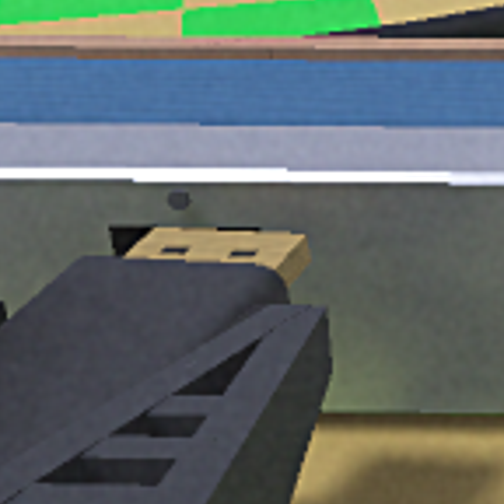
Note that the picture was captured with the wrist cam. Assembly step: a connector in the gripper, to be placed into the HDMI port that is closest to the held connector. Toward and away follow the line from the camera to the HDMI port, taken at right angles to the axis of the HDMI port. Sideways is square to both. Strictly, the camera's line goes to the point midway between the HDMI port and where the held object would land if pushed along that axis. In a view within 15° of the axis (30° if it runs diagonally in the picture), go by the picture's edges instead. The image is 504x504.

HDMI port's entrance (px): [188, 251]
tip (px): [236, 252]
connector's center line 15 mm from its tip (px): [151, 338]
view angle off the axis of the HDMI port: 34 deg
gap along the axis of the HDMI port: 0.81 cm
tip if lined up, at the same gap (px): [150, 287]
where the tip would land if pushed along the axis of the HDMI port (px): [271, 217]

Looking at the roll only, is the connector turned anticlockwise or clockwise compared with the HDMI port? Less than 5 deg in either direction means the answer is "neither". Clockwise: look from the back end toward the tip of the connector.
neither

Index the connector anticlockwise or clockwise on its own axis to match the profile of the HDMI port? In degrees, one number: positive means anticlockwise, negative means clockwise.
0

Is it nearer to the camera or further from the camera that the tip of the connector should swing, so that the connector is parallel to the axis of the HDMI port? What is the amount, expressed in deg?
6 deg further

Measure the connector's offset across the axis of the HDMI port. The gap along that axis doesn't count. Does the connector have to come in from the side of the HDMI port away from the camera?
No

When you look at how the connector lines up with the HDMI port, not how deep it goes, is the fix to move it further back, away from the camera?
Yes
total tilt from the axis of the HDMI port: 6 deg
